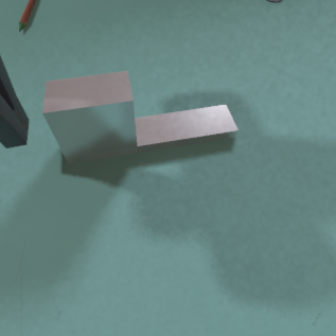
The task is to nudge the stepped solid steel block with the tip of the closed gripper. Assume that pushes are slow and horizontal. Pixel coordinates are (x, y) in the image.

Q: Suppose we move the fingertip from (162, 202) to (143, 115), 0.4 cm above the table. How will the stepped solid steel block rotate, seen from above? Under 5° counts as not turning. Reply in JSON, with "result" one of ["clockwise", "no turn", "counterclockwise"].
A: {"result": "counterclockwise"}
